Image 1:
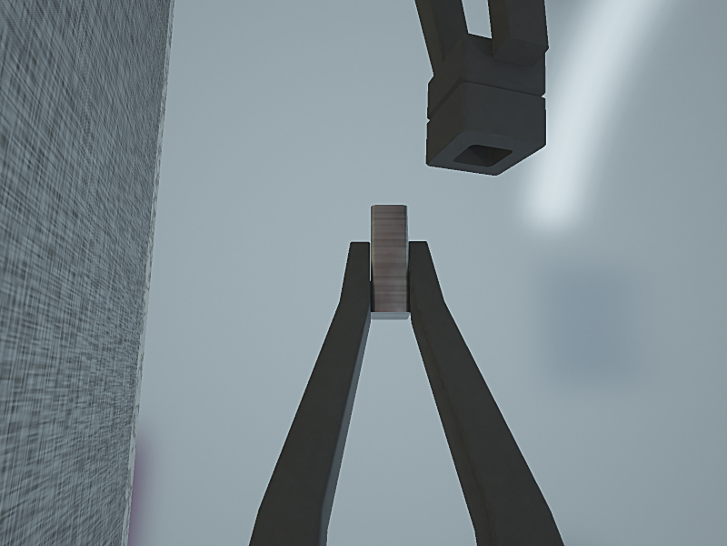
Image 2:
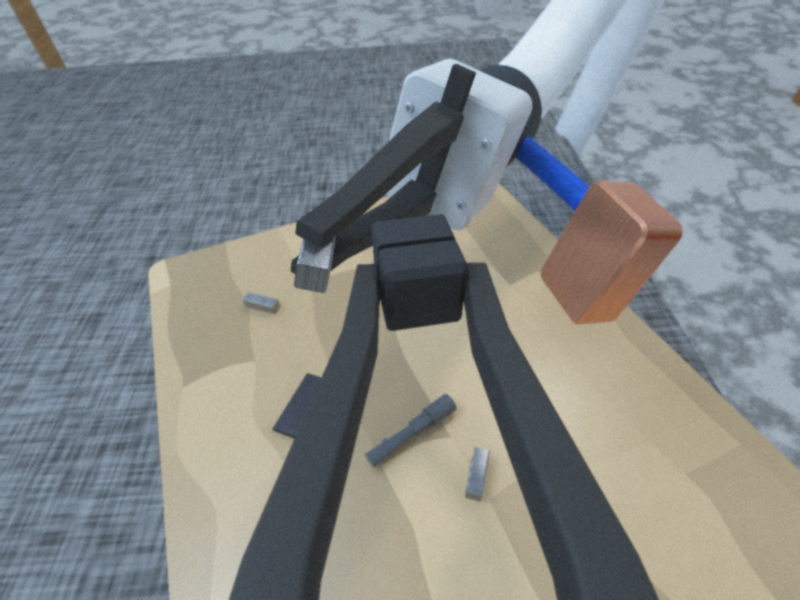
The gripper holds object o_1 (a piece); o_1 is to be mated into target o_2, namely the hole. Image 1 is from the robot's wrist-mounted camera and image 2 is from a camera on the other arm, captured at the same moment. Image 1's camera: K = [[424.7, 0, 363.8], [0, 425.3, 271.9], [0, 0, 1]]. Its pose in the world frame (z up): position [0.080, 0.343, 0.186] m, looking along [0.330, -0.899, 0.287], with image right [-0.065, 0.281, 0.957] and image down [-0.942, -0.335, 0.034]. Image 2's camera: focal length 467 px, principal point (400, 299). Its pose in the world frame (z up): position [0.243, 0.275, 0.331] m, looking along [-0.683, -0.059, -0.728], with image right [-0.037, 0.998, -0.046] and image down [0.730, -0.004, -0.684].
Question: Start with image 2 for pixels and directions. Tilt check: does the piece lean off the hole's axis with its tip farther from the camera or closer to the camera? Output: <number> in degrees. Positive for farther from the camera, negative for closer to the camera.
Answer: -1
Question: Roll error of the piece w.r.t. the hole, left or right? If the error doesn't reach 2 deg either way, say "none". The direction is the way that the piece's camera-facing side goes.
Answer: right
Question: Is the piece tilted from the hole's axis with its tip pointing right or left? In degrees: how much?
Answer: left, 10 deg
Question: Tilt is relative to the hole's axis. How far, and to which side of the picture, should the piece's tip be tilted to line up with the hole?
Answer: 10° to the right
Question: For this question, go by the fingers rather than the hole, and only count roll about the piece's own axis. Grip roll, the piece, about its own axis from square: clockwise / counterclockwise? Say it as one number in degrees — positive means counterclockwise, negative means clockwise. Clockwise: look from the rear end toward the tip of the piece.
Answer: 0
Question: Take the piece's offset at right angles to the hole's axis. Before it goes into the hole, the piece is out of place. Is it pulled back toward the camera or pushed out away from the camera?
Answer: Pushed out
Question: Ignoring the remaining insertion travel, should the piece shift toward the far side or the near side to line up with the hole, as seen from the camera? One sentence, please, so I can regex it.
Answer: It should shift toward the near side.
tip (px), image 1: (388, 213)
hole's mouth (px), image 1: (481, 156)
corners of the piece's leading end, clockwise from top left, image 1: (370, 204), (407, 204), (405, 220), (370, 220)
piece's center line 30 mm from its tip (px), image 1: (389, 312)
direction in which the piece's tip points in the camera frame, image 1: [0.01, -0.95, 0.30]
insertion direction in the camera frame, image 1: [0.05, -0.99, 0.13]
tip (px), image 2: (311, 278)
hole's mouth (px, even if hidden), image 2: (408, 247)
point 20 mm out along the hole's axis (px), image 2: (396, 210)
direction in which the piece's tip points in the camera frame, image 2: [0.01, 0.68, -0.73]
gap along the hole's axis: 0.78 cm
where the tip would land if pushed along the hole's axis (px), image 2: (313, 295)
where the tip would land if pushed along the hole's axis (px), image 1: (389, 187)
